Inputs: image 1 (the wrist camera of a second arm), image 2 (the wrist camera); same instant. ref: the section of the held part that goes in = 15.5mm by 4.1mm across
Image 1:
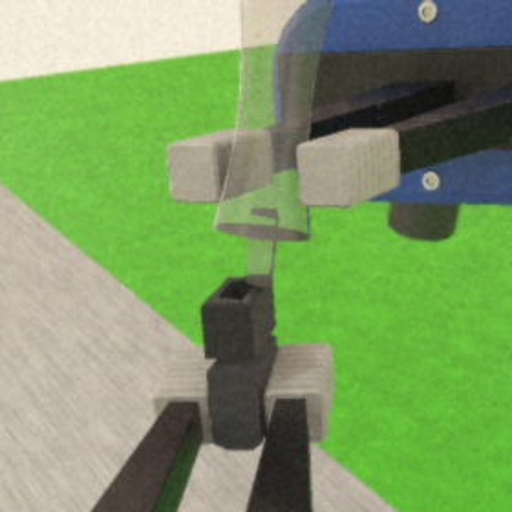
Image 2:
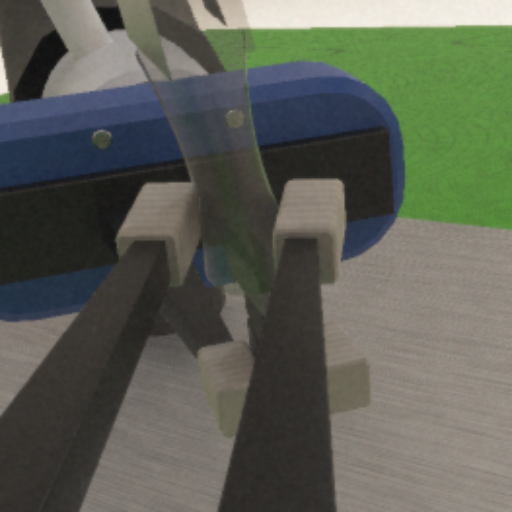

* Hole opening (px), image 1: (237, 289)
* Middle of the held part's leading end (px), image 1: (258, 279)
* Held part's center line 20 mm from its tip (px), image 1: (270, 149)
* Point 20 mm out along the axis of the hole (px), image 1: (226, 156)
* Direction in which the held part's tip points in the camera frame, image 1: [-0.12, 0.95, 0.30]
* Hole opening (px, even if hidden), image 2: (275, 290)
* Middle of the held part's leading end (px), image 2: (263, 298)
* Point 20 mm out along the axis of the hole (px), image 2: (265, 183)
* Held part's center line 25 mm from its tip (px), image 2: (226, 171)
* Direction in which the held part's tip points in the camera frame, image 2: [0.18, 0.79, 0.59]
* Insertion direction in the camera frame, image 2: [0.05, 0.86, 0.51]
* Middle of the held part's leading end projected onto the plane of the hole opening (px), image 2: (263, 302)
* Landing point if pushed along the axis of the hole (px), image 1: (258, 284)

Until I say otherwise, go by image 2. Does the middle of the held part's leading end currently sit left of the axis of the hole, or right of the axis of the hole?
Left

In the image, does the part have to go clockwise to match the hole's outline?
Yes.

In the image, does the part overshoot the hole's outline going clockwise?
No.

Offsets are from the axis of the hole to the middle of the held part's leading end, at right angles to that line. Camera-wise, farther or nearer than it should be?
Nearer

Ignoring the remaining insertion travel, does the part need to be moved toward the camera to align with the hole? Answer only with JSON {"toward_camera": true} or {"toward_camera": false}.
{"toward_camera": false}

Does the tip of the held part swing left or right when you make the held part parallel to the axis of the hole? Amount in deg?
8° left

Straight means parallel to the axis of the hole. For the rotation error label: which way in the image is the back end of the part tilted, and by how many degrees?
Left, 8°

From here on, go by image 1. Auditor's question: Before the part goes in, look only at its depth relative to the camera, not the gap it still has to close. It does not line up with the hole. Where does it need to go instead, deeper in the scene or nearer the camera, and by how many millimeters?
Nearer the camera, 2 mm

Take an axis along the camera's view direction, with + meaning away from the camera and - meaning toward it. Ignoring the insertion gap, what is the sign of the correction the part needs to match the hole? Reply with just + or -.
-
